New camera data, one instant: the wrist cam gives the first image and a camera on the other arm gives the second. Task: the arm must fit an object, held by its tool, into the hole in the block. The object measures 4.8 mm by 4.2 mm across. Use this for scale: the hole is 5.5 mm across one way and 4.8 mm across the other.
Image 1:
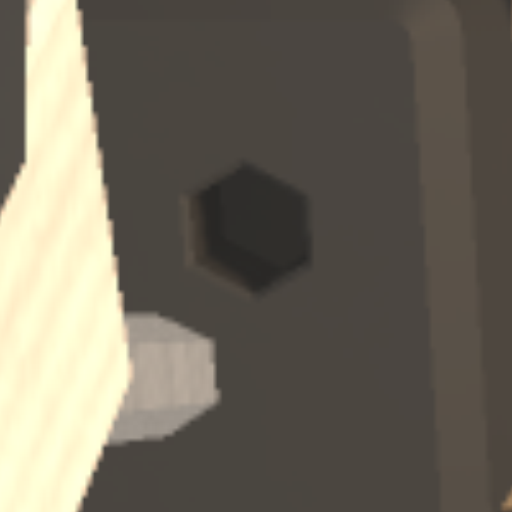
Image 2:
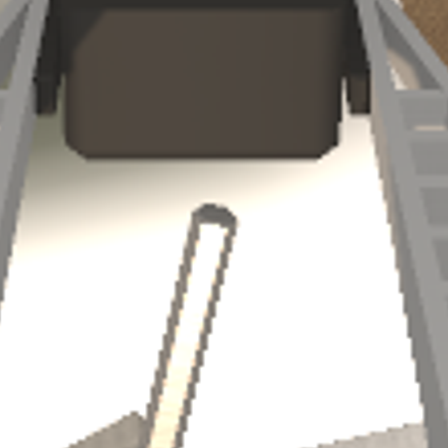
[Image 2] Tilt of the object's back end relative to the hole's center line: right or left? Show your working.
Tip at (216, 213)
20 mm back along its center line: (177, 373)
If it were straight, that would be at (215, 379)
The difference has a component of 38.1 px left
At about 9.35 px/mm, that's 38.1 / 9.35 = 4.1 mm
Its back end leans asin(4.1 / 20) = 12° that way, so its tip points right
So: left
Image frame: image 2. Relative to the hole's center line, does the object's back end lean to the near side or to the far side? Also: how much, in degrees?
far side, 2°
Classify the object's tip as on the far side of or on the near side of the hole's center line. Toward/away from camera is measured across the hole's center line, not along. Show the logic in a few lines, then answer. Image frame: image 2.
Image 2: tip at (216, 213), hole at (178, 128)
Image 1: tip at (164, 375), hole at (246, 231)
Let g be the gap along the axis, d the offset away from image 2's camera, and s the offset to the right in image 2
s ≈ 3.9 mm
In image 2 it looks 8.8 mm out along the axis: 0.91 g - 0.42 d + 0.01 s = 8.8
In image 1 it looks 6.2 mm out along the axis: 0.29 g + 0.75 d + 0.6 s = 6.2
Solving: g = 10.2 mm, d = 1.2 mm
So: far side
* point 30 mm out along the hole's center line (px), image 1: (48, 395)
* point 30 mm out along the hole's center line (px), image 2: (179, 384)
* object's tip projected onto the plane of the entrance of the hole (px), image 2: (216, 122)
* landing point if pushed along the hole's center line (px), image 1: (223, 320)
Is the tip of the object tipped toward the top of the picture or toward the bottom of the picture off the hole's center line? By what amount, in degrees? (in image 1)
down, 12°
